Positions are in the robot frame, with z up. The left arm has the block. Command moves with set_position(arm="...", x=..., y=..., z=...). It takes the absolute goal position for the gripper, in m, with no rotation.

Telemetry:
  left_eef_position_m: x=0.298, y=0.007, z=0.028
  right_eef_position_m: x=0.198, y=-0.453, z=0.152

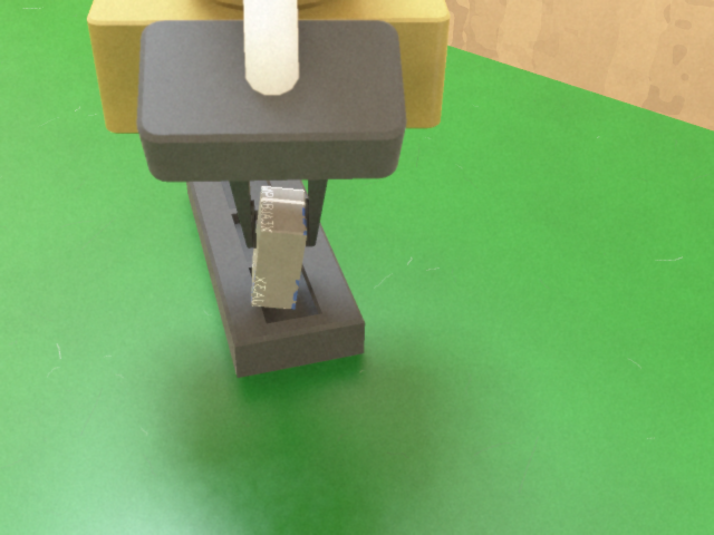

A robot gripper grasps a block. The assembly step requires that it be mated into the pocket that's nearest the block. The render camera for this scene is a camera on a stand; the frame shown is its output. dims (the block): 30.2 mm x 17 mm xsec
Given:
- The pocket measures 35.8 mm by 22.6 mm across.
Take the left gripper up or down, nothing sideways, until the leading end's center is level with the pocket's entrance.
set_position(arm="left", x=0.298, y=0.007, z=0.024)
